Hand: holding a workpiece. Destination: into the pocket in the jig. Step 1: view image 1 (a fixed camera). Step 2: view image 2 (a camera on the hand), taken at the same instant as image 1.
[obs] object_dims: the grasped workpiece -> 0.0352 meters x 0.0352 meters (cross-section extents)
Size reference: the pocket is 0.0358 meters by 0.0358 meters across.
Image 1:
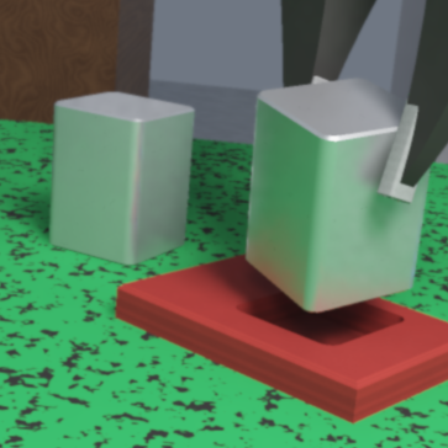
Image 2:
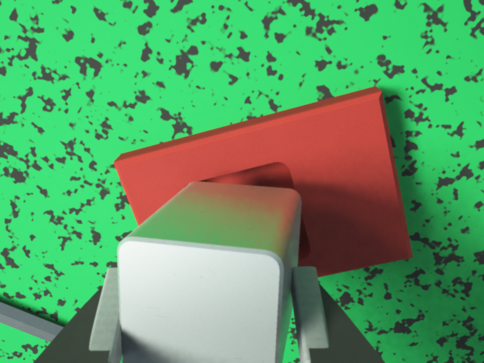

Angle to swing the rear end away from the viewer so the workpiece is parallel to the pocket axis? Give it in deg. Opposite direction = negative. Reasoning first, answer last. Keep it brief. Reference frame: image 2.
Leading end at x=241, y=240
30 mm back along its center line: x=217, y=283
If it were straight, that would be at x=233, y=297
The difference has a component of 10.3 px toward the viewer
At about 3.46 px/mm, that's 10.3 / 3.46 = 3.0 mm
Its rear end leans asin(3.0 / 30) = 6° that way, so its leading end points away from the viewer
So: +6
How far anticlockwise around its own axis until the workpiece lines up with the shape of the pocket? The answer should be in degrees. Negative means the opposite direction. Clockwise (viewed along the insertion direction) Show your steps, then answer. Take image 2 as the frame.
Across its leading end, its midline runs from x=187, y=234 to x=296, y=245
Matched to the pocket, that would run from x=190, y=249 to x=295, y=229
So it's rolled about 17° clockwise
So: +17
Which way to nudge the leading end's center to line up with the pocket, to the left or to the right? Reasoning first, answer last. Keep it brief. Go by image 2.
Leading end at x=241, y=240, pocket at x=247, y=222
Gap along the axis ≈ 12.2 mm
Pushed straight in, it lands at x=243, y=222
Its miss has a component of 3.7 px to the left
Scale that way ≈ 3.06 px/mm
Offset = 3.7 / 3.06 = 1.2 mm
So: Right
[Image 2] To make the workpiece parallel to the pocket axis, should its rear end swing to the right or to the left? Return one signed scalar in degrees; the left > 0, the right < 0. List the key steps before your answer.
Leading end at x=241, y=240
30 mm back along its center line: x=217, y=283
If it were straight, that would be at x=233, y=297
The difference has a component of 17.7 px to the left
At about 4.06 px/mm, that's 17.7 / 4.06 = 4.4 mm
Its rear end leans asin(4.4 / 30) = 8° that way, so its leading end points to the right
So: -8
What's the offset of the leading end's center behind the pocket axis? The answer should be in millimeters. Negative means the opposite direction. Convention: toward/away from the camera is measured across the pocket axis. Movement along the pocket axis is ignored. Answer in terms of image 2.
+0.1
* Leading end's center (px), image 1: x=328, y=273
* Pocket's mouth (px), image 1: x=320, y=313
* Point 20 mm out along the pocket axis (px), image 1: x=328, y=244
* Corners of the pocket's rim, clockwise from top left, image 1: x=229, y=307, x=311, y=283, x=410, y=319, x=331, y=348
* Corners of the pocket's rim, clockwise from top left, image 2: x=178, y=186, x=286, y=159, x=313, y=257, x=211, y=279
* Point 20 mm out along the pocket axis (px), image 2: x=243, y=252
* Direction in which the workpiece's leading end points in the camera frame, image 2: [0.19, -0.24, 0.95]
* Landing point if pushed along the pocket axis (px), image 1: x=323, y=314
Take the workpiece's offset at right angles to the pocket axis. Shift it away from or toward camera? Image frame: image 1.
Away
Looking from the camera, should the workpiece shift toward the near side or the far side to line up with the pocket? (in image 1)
Far side
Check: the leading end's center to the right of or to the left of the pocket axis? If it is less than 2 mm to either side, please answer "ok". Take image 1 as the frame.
ok
